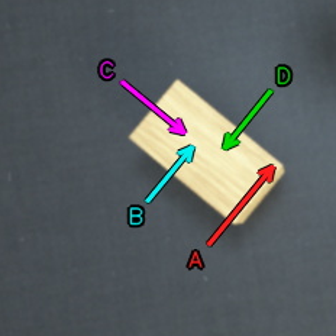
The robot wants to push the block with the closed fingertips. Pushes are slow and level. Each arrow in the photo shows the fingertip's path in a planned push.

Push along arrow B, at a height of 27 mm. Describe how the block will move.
It slides, and turns clockwise by about 35° (seen from above).
